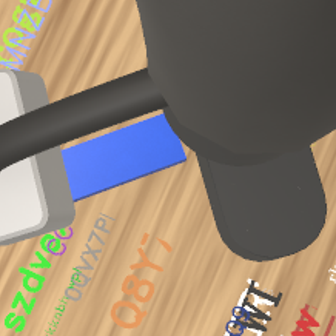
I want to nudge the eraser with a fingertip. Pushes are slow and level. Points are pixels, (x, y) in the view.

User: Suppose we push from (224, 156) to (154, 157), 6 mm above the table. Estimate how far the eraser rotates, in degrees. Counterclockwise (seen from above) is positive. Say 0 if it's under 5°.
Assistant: 0
